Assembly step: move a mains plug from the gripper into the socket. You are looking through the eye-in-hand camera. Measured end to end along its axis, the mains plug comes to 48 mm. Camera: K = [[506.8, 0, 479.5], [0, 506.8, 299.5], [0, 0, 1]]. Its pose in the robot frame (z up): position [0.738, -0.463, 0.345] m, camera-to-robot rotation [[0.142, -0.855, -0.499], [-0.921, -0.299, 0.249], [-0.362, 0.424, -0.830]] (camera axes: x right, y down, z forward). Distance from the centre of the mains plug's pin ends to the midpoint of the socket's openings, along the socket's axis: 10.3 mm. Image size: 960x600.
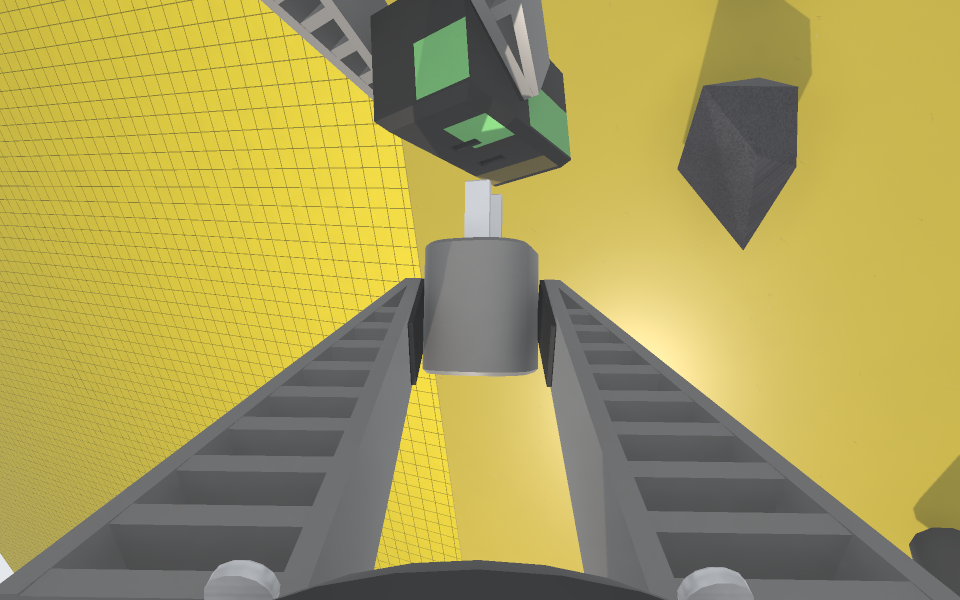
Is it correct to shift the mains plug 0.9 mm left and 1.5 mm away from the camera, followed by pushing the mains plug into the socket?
Not yet. Tilt the mains plug's tail end 4.5 deg right and 3.2 deg toward the camera, pivoting on its tip. Roll it 17.6 deg counterclockwise, as seen from its tail end. Then make that move, and slide it straight in.

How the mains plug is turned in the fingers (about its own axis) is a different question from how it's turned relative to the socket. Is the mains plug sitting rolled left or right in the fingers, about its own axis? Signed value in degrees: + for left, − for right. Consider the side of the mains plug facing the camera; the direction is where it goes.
15.3

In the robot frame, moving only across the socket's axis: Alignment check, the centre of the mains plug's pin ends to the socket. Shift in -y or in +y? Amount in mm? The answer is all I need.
+y, 1.1 mm

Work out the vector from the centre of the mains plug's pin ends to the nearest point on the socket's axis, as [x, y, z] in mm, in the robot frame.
[-1.1, 1.1, -0.8]

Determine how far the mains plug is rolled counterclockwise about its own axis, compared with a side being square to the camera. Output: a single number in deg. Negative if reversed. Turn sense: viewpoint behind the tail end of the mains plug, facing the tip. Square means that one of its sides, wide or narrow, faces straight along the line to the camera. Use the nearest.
15.2

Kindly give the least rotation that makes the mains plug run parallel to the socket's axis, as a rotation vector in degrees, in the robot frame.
[2, 2, 5]
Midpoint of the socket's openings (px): [479, 153]
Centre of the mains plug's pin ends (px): [484, 187]
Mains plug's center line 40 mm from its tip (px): [482, 340]
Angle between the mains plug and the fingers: 60.8 deg
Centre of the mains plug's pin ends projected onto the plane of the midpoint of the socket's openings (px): [482, 150]
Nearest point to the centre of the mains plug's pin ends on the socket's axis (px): [481, 190]
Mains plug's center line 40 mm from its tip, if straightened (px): [495, 340]
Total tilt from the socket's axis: 5.5 deg
